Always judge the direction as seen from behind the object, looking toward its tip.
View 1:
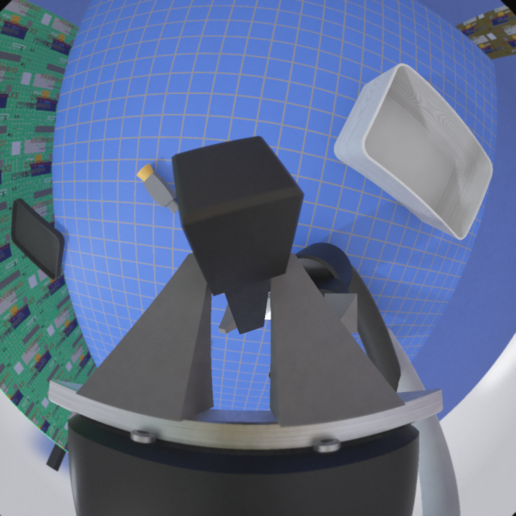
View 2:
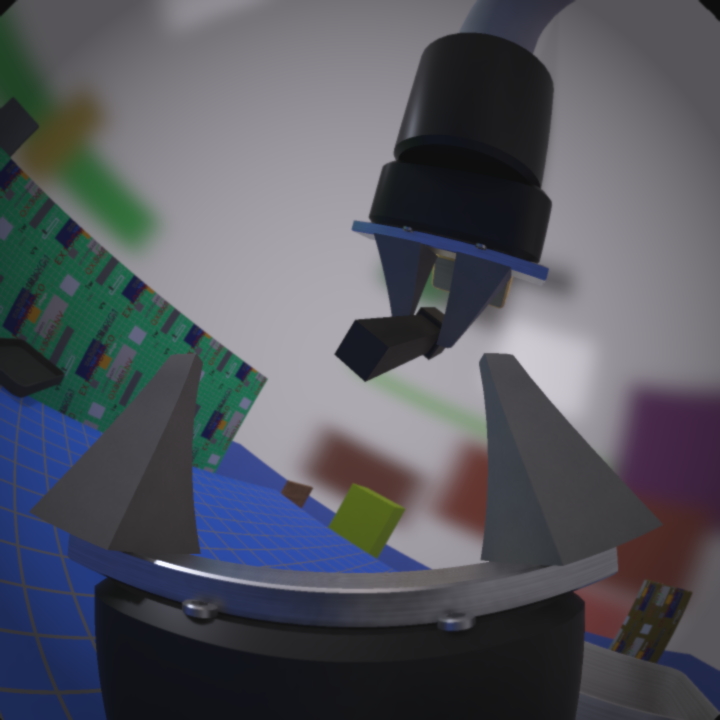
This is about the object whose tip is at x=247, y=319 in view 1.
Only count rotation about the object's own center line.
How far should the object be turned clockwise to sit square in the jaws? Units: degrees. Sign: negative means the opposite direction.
19
